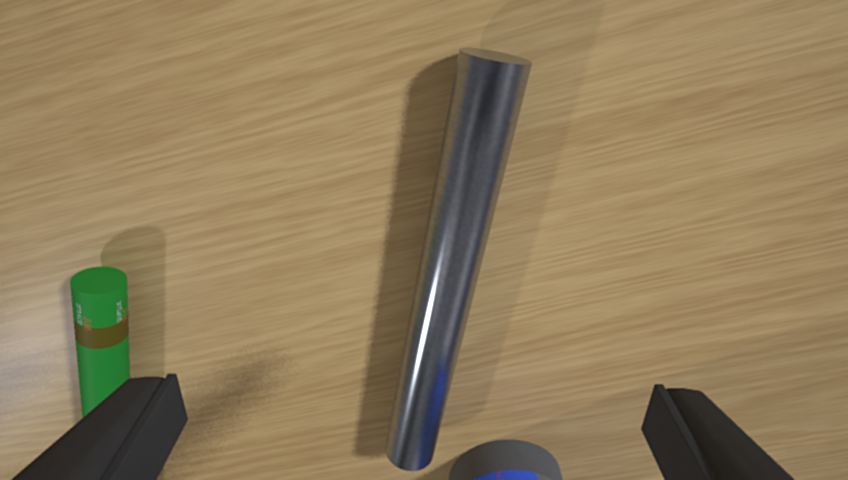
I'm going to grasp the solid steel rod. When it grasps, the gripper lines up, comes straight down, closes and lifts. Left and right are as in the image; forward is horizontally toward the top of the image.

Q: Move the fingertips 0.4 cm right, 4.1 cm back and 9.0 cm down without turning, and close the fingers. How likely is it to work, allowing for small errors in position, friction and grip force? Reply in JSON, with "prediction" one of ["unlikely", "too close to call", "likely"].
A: {"prediction": "likely"}

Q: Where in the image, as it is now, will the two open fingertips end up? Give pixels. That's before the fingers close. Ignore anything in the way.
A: (326, 295) and (537, 300)

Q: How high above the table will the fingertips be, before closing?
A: 0.3 cm

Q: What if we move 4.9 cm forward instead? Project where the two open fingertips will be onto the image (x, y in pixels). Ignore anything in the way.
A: (90, 73) and (731, 90)

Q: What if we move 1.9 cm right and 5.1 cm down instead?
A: (346, 242) and (644, 249)

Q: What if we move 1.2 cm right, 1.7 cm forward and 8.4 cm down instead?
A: (334, 134) and (590, 141)
